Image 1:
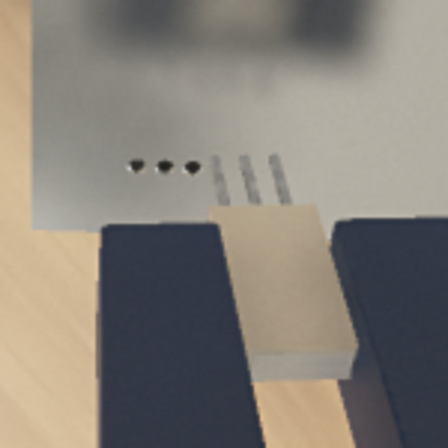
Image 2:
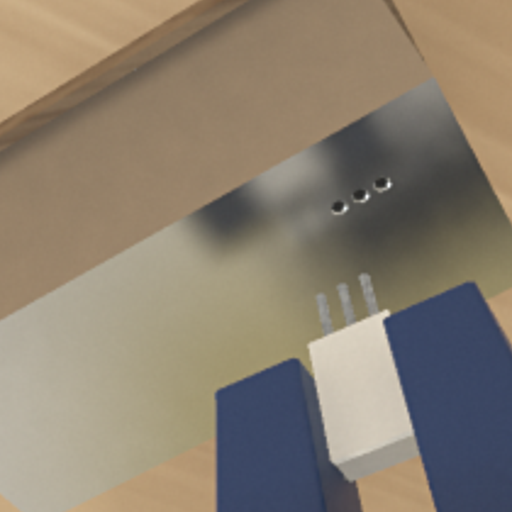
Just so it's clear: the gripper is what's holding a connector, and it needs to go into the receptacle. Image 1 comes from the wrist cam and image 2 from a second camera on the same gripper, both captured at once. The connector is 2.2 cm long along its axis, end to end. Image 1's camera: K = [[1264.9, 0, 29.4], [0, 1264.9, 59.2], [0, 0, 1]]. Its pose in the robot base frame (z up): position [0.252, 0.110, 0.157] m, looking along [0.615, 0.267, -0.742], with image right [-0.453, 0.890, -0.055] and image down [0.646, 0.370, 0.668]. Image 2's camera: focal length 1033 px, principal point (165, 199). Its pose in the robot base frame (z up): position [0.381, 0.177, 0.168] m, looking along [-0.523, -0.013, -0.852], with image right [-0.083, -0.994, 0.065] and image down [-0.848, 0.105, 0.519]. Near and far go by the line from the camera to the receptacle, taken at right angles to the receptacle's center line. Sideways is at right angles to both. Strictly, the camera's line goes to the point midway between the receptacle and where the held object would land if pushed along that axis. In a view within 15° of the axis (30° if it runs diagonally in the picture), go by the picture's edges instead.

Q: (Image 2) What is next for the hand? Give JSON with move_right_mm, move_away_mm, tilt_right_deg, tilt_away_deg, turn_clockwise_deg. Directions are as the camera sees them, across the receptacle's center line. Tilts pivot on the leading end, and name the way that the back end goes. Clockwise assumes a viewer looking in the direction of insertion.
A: {"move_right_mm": 5.4, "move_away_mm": -6.5, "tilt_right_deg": 5, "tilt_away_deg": 0, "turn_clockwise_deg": 0}
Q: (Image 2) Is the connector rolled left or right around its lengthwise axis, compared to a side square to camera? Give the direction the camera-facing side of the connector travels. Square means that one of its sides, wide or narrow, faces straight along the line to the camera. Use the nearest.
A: Left
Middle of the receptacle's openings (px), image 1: (164, 167)
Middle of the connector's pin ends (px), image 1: (244, 158)
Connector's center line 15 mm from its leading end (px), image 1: (277, 291)
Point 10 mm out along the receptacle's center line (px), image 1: (168, 246)
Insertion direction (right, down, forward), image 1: [0.05, -0.60, 0.79]
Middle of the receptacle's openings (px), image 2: (360, 195)
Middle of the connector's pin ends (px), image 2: (342, 286)
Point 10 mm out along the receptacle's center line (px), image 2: (387, 255)
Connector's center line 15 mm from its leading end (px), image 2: (369, 395)
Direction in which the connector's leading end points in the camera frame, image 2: [-0.03, -0.61, 0.79]
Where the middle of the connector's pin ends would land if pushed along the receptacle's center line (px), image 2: (331, 258)
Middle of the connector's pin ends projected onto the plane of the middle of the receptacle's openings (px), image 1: (239, 122)
